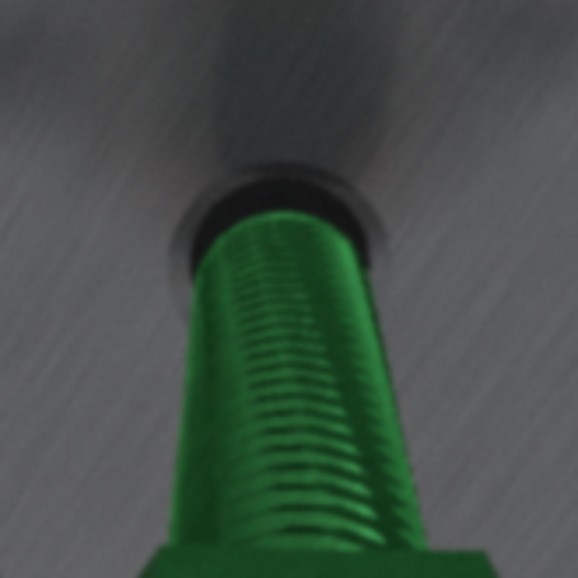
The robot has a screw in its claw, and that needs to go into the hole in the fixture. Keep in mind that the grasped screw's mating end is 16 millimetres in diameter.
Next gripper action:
It's lined up and straight, so guide it straight in.
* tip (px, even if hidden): (282,293)
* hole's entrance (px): (280,271)
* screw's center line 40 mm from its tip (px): (294,495)
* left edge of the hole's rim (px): (188,275)
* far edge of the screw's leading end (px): (286,367)
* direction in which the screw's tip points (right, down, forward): [0.00, -0.22, 0.98]
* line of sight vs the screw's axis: 19.3°
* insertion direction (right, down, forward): [0.00, -0.22, 0.98]
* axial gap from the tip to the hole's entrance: 7.6 mm
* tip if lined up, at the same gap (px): (281,298)
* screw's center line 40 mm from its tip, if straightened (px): (293,495)
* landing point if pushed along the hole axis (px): (281,266)
